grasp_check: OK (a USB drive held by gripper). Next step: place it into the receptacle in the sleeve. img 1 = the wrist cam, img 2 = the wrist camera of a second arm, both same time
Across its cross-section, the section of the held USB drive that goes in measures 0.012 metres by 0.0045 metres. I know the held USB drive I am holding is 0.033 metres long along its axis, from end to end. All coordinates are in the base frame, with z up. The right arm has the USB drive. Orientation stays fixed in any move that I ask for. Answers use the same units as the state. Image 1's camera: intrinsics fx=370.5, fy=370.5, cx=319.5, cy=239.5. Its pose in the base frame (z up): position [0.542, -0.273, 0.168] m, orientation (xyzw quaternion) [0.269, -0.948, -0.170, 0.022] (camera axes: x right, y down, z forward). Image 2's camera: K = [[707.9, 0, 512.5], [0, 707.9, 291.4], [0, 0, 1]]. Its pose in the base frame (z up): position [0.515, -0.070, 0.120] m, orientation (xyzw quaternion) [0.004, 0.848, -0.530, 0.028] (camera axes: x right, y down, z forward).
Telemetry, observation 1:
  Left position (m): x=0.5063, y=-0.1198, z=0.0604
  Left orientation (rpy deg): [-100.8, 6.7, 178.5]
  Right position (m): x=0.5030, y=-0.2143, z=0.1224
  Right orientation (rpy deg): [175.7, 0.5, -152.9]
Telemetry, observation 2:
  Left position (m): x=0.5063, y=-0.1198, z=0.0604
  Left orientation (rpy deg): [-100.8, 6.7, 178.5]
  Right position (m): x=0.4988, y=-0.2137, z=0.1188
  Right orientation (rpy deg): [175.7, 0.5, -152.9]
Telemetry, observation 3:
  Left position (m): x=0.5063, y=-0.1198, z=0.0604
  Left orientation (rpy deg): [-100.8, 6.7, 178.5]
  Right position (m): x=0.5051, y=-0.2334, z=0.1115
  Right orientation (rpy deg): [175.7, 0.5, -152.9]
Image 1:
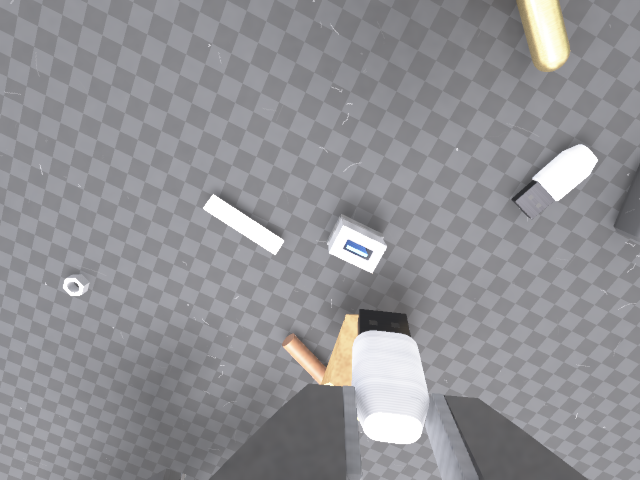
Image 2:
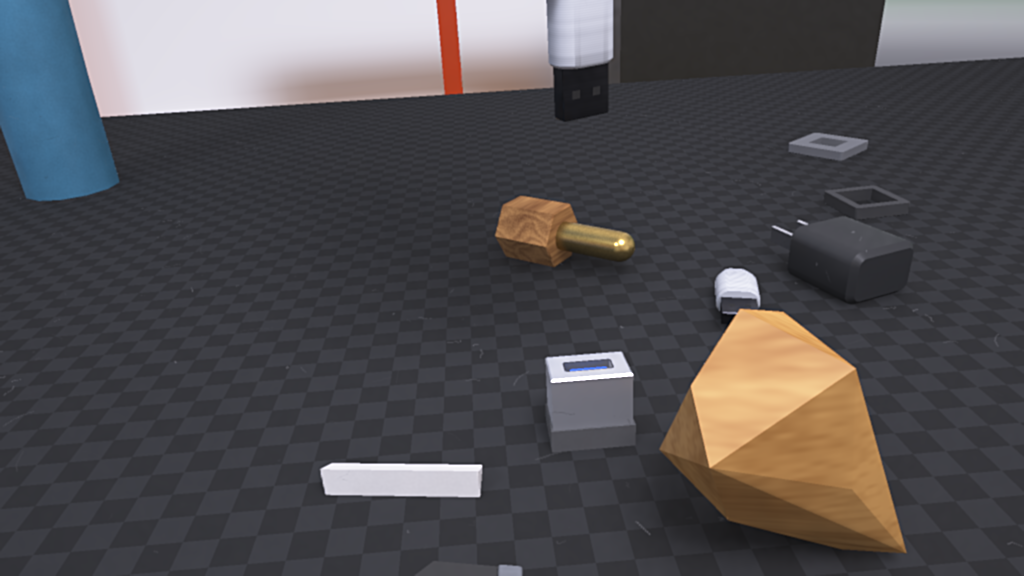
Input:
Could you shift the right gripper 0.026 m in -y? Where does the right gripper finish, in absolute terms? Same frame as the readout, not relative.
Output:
x=0.5051, y=-0.2594, z=0.1115

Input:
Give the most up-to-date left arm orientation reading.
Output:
[-100.8, 6.7, 178.5]

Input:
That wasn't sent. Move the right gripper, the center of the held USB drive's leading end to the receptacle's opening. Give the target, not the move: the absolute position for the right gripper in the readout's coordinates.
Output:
x=0.5044, y=-0.2268, z=0.0477
